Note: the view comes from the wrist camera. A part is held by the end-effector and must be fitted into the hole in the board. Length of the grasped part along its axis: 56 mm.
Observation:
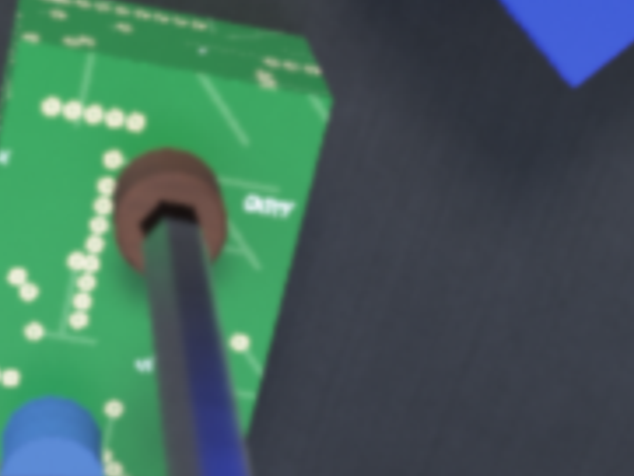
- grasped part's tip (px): x=175, y=247
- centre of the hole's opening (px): x=171, y=229
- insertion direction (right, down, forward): [-0.02, -0.40, 0.92]
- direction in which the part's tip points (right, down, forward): [-0.01, -0.40, 0.92]
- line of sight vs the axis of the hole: 20°
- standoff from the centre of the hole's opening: 14.8 mm
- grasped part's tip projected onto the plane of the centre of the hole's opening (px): x=161, y=165
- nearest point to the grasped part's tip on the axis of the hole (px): x=186, y=318
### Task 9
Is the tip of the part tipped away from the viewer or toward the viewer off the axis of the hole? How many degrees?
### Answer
0°
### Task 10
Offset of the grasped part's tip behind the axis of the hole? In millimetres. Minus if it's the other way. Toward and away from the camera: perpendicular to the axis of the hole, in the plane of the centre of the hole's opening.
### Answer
-4.3
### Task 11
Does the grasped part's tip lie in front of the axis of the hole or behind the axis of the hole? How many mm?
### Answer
4.3 mm in front
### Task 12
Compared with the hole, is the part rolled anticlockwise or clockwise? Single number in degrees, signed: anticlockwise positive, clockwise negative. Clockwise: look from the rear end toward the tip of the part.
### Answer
0
